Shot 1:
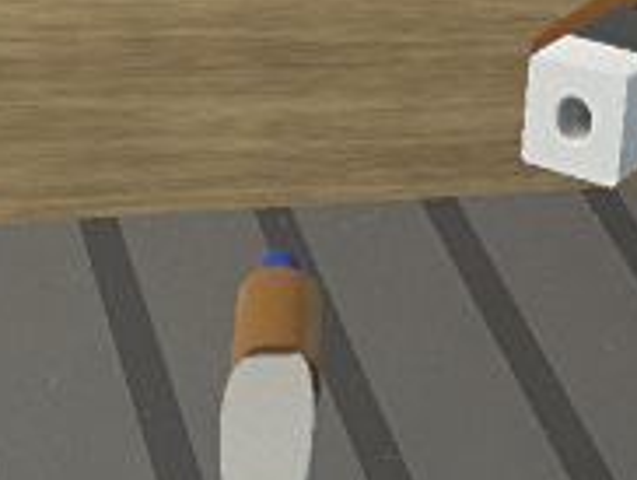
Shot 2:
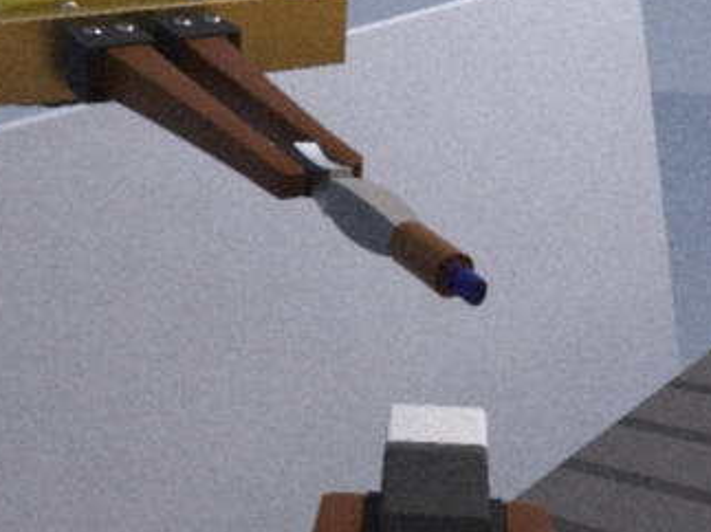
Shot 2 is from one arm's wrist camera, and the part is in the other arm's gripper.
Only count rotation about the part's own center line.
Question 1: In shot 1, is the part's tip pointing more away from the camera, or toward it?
away
